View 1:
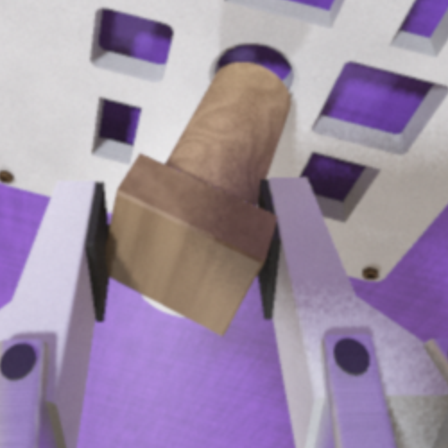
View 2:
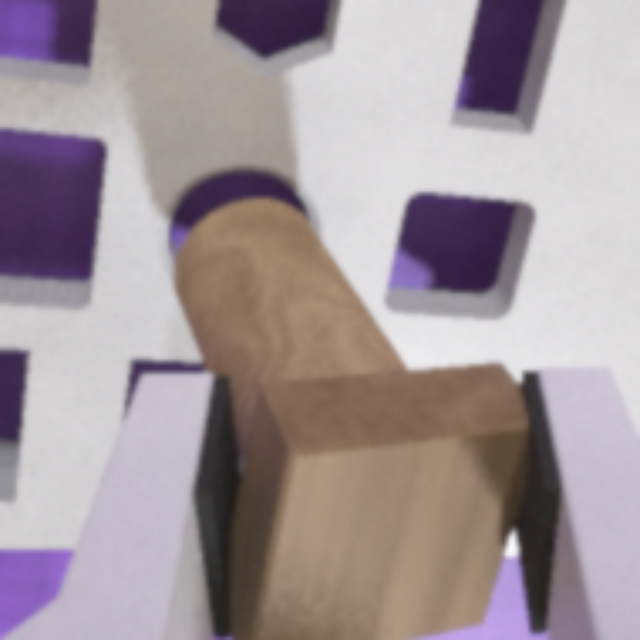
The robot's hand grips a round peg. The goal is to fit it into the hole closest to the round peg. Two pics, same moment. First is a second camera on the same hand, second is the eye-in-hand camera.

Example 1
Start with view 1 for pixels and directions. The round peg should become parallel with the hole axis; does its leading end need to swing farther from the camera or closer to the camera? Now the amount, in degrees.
4° closer

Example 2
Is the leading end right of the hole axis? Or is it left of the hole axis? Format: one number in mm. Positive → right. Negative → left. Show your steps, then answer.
Leading end at (251, 92), hole at (253, 78)
Gap along the axis ≈ 5.5 mm
Pushed straight in, it lands at (253, 78)
Its miss has a component of 0.0 px left
Scale that way ≈ 3.84 px/mm
Offset = 0.0 / 3.84 = 0.0 mm
=> 0.0

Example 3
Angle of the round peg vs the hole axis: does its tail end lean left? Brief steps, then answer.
Leading end at (251, 92)
50 mm back along its center line: (179, 252)
If it were straight, that would be at (235, 277)
The difference has a component of 58.2 px left
At about 5.54 px/mm, that's 58.2 / 5.54 = 10.5 mm
Its tail end leans asin(10.5 / 50) = 12° that way, so its leading end points right
=> Yes

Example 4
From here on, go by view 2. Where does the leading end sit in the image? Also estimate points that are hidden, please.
(243, 258)

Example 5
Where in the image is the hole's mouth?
(241, 239)

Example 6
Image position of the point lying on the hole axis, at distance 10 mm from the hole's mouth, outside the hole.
(245, 274)

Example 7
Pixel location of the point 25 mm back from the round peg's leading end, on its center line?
(301, 367)

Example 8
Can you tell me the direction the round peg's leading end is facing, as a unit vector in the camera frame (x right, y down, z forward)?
[-0.38, -0.38, 0.84]

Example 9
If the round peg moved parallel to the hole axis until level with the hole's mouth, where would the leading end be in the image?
(241, 239)

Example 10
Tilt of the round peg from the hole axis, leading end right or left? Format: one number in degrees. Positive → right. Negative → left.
-12

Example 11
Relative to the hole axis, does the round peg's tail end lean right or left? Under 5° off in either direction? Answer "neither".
Right
